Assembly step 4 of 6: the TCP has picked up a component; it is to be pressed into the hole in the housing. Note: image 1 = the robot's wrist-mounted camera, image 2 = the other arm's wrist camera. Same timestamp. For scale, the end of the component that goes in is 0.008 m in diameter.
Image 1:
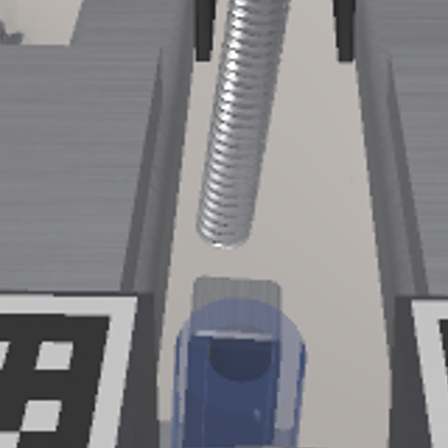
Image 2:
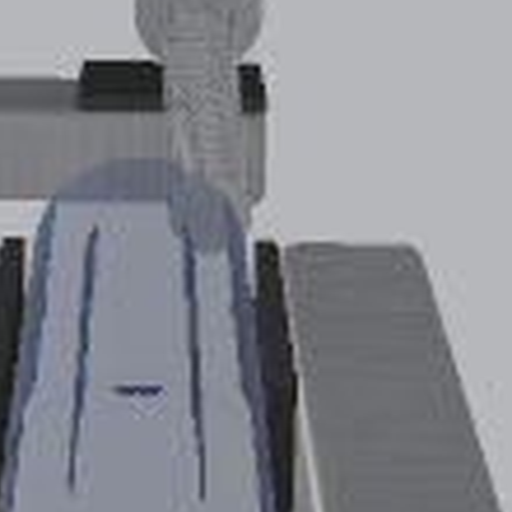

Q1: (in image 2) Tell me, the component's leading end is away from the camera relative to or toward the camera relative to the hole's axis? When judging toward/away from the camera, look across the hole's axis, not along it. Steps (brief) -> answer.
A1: Image 2: tip at (210, 219), hole at (139, 255)
Image 1: tip at (223, 229), hole at (240, 351)
Let g be the gap along the axis, d the offset away from image 2's camera, and s the offset to the right in image 2
s ≈ 6.4 mm
In image 2 it looks 3.4 mm out along the axis: 0.45 g - 0.89 d + 0.04 s = 3.4
In image 1 it looks 14.5 mm out along the axis: 0.66 g + 0.01 d + 0.75 s = 14.5
Solving: g = 14.6 mm, d = 3.9 mm
Final answer: away

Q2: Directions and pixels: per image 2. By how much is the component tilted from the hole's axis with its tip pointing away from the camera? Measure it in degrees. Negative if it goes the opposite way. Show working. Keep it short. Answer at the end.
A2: Tip at (210, 219)
50 mm back along its center line: (198, 6)
If it were straight, that would be at (197, 35)
The difference has a component of 29.6 px toward the camera
At about 7.95 px/mm, that's 29.6 / 7.95 = 3.7 mm
Its tail end leans asin(3.7 / 50) = 4° that way, so its tip points away from the camera
Final answer: 4

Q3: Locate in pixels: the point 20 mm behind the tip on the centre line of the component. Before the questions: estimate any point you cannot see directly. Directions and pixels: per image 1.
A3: (242, 110)

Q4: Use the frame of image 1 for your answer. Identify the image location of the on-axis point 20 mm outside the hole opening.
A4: (249, 235)

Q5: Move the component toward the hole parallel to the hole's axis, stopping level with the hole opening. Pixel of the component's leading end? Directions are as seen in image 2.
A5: (216, 294)

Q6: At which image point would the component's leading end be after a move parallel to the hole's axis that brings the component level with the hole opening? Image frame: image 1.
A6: (217, 310)
